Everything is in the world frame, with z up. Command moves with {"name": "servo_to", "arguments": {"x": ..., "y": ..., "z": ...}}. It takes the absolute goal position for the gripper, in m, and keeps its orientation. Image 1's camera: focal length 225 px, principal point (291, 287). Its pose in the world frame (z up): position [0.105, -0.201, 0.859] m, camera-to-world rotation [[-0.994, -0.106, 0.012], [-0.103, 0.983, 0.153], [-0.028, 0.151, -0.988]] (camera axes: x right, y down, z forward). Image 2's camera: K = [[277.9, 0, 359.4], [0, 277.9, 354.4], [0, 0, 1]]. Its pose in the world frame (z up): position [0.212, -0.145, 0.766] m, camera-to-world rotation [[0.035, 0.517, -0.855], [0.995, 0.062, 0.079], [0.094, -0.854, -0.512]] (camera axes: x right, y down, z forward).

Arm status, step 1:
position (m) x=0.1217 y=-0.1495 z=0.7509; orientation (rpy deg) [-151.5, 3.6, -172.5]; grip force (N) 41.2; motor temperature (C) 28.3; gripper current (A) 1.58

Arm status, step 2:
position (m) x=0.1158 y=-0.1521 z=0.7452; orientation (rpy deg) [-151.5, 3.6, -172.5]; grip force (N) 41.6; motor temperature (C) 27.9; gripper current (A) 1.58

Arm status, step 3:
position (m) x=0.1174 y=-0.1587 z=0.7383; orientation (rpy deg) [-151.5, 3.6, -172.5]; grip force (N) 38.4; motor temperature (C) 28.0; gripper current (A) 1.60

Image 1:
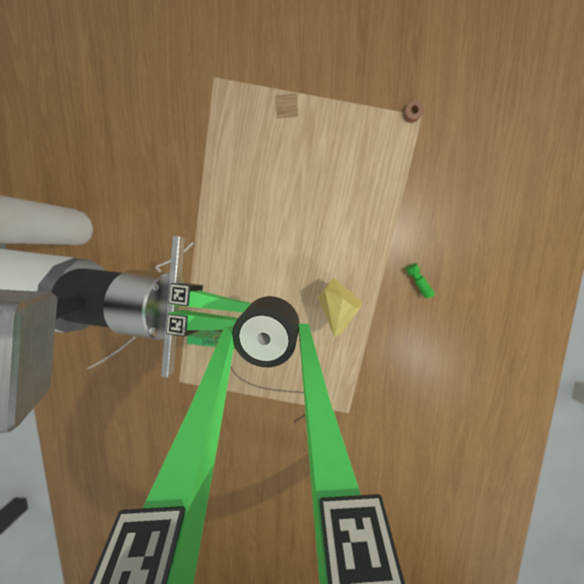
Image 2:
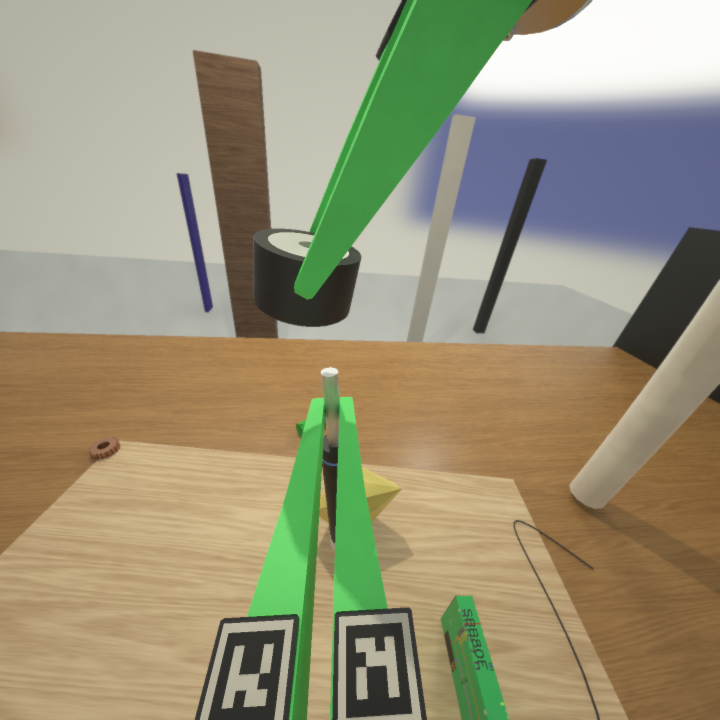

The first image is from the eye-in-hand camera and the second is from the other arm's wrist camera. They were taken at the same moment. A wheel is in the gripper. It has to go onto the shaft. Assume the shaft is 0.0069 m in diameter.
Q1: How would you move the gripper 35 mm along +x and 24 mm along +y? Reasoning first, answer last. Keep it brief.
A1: Now at x=0.1174 y=-0.1587 z=0.7383
Move by x=0.0350 y=0.0240 z=0.0000
x: 0.1174 + 0.0350 = 0.1524
y: -0.1587 + 0.0240 = -0.1347
z: 0.7383 + 0.0000 = 0.7383
So: {"name": "servo_to", "arguments": {"x": 0.1524, "y": -0.1347, "z": 0.7383}}

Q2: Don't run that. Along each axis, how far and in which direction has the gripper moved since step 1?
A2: x=-0.0043 y=-0.0092 z=-0.0126
